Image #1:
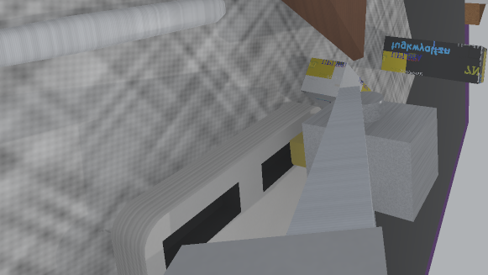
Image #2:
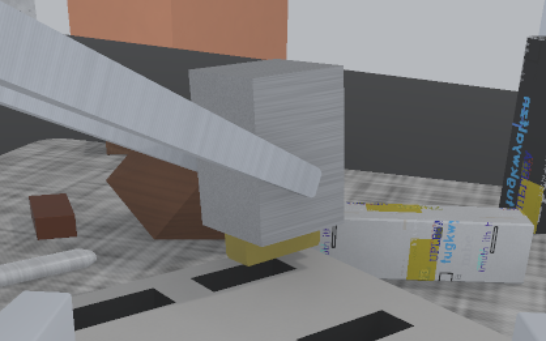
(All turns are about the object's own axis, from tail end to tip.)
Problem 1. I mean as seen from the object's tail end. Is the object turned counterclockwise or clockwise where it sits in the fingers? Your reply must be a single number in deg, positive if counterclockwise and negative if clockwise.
0
